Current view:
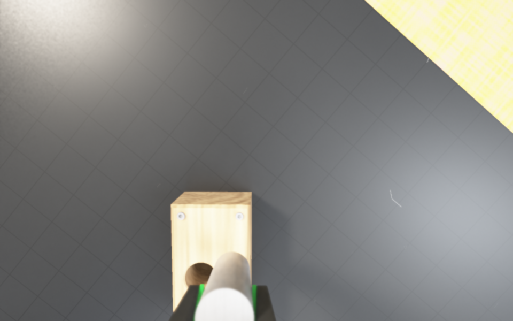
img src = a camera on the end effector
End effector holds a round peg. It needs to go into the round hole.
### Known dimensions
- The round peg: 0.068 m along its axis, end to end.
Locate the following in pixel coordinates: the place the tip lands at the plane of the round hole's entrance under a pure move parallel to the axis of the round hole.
(234, 256)
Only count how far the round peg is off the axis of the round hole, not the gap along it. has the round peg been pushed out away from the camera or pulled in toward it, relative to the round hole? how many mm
pulled in toward the camera, 16 mm
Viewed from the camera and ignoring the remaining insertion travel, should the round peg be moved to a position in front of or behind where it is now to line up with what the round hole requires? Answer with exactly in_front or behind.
behind
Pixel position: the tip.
(232, 269)
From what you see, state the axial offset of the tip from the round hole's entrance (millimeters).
17
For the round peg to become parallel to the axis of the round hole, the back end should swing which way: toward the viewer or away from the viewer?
away
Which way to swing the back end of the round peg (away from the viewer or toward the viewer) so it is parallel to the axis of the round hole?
away
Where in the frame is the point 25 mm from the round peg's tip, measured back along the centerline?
(230, 282)
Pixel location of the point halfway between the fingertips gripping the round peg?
(228, 291)
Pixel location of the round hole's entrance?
(201, 278)
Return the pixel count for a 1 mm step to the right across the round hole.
1.9
